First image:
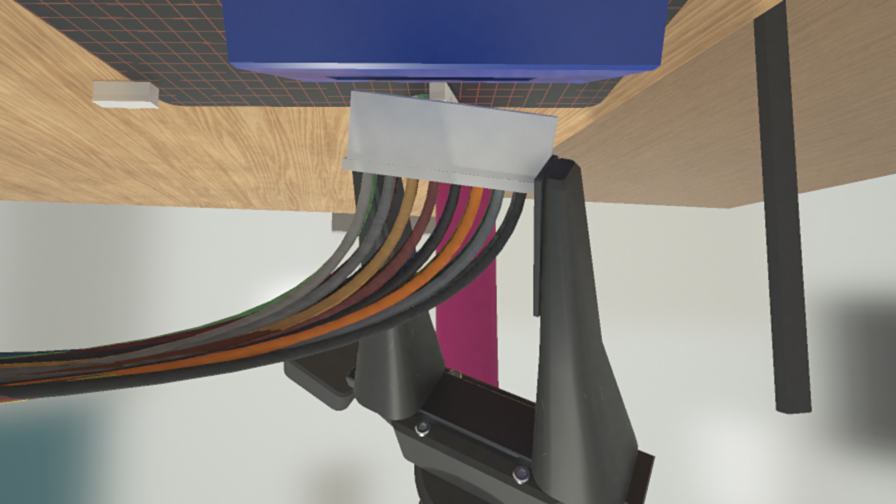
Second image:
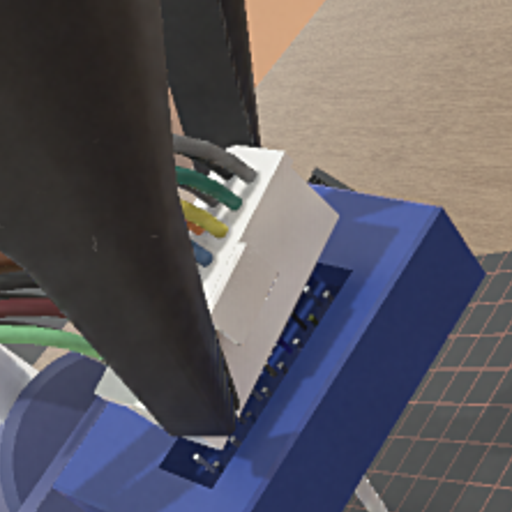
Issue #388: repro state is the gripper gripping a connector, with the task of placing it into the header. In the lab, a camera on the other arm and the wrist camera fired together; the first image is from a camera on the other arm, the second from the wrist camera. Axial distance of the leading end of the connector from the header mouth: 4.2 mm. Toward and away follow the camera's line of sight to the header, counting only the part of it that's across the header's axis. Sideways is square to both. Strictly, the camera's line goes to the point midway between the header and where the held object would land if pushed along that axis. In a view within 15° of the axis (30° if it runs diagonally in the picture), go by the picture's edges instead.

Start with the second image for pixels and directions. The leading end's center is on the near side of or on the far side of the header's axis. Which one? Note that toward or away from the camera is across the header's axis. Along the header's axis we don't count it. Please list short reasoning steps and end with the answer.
The second image: leading end at (255, 325), header at (256, 368)
The first image: leading end at (455, 103), header at (432, 78)
Let g be the gap along the axis, d the offset away from the second image's camera, and s the offset to the right in the second image
s ≈ 4.0 mm
In the second image it looks 4.3 mm out along the axis: 0.77 g + 0.64 d - 0.01 s = 4.3
In the first image it looks 4.2 mm out along the axis: 1.0 g - 0.05 d + 0.02 s = 4.2
Solving: g = 4.2 mm, d = 1.7 mm
=> far side
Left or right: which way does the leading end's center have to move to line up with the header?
left
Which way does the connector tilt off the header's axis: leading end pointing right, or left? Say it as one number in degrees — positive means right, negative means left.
6
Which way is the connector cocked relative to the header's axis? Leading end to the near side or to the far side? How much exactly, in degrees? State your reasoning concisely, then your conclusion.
If it were straight, the connector would be seen about 51° from end-on
It's seen about 49° from end-on
Its tail end leans 51 - 49 = 2° to the near side, so its leading end points to the far side
=> 2° to the far side
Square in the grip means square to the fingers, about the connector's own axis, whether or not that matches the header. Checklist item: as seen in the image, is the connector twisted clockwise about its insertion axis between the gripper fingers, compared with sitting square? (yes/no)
Yes
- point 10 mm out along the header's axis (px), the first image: (432, 134)
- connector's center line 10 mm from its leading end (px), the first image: (448, 157)
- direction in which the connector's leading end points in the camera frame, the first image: [0.13, -0.95, -0.28]
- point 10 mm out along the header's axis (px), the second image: (215, 326)
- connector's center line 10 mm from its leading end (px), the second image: (209, 288)
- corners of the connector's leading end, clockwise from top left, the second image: (285, 208), (340, 217), (223, 451), (170, 433)
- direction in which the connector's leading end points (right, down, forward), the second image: [0.46, 0.37, 0.80]
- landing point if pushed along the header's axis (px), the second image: (271, 342)
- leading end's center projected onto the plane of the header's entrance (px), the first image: (455, 78)
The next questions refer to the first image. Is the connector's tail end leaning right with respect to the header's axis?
no
